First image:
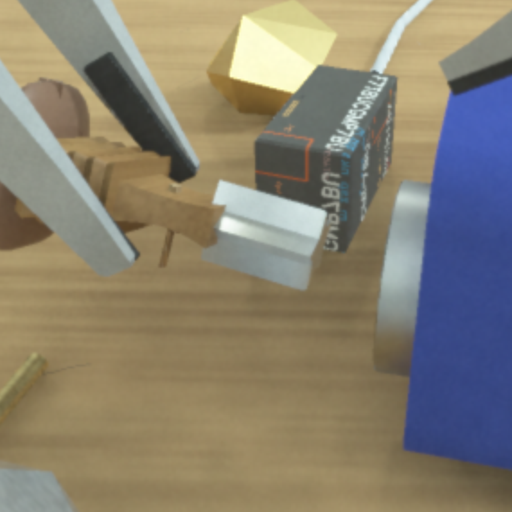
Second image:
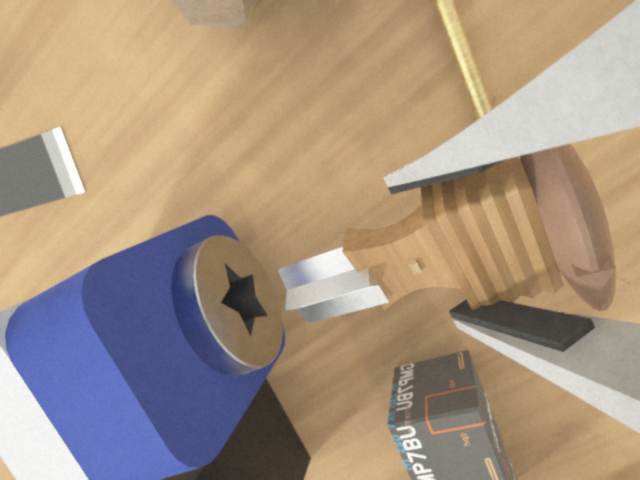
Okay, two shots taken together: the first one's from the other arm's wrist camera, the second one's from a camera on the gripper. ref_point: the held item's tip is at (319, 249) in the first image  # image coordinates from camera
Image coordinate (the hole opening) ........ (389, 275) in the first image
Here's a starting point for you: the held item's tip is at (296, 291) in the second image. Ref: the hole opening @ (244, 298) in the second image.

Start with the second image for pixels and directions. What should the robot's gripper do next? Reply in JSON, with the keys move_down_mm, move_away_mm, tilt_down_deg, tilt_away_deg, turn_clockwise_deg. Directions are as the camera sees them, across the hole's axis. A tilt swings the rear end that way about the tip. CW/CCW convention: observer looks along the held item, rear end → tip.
{"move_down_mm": -4.2, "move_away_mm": 0.0, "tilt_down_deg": -5, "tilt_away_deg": 6, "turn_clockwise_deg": 26}
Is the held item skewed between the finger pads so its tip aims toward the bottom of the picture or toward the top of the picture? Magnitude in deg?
4 degrees up
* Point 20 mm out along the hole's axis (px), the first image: (296, 261)
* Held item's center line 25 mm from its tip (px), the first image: (211, 217)
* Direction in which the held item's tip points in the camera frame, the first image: [0.95, 0.28, -0.14]
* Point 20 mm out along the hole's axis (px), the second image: (302, 272)
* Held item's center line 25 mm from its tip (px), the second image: (378, 266)
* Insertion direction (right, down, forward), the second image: [-0.86, 0.40, 0.32]
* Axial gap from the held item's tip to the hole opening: 16.1 mm
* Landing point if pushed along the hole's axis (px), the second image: (250, 311)
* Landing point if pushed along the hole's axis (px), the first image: (393, 260)
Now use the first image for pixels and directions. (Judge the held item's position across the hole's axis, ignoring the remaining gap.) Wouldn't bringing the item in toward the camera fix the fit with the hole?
Yes
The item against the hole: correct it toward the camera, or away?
toward the camera
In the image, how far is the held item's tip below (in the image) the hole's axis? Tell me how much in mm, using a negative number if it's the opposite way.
-3.2
